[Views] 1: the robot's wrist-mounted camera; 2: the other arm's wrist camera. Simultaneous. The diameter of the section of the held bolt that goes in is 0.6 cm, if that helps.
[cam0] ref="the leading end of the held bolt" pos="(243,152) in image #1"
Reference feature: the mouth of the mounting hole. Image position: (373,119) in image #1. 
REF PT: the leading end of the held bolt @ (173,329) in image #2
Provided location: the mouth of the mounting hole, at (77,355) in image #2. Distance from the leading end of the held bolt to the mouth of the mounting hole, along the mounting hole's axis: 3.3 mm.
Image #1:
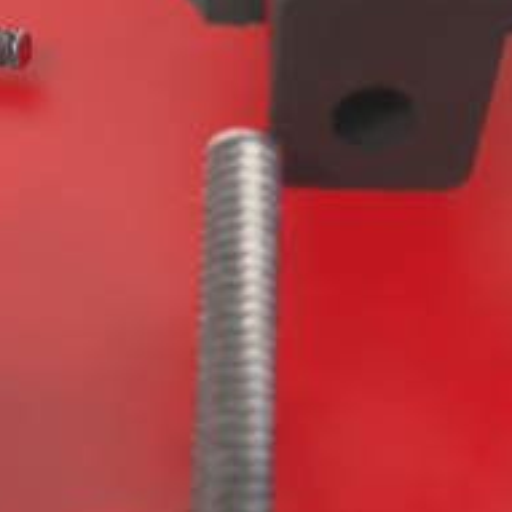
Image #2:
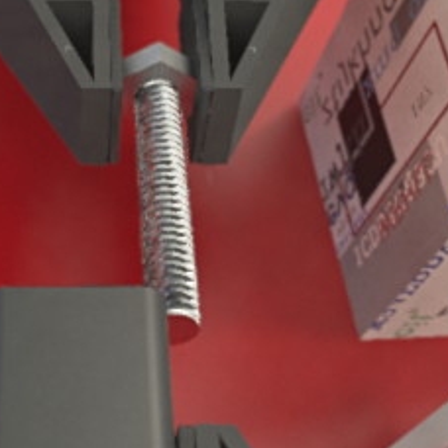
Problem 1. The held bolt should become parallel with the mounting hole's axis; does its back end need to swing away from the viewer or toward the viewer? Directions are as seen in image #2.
toward
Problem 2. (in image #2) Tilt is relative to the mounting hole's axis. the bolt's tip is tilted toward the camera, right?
yes
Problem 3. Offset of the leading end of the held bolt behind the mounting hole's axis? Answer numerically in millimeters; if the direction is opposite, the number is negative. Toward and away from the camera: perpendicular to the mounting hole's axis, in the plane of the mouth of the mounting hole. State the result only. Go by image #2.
1.1
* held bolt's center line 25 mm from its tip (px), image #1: (232,450)
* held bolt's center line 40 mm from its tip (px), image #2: (156,82)
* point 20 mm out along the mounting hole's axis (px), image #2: (76,202)
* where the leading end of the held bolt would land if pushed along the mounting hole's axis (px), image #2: (174,357)
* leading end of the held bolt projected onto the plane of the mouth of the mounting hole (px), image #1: (244,119)
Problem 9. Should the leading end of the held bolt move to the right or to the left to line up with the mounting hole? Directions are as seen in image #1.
right
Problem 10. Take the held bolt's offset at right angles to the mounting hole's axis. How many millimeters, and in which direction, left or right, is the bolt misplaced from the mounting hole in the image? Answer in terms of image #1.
9.9 mm, left
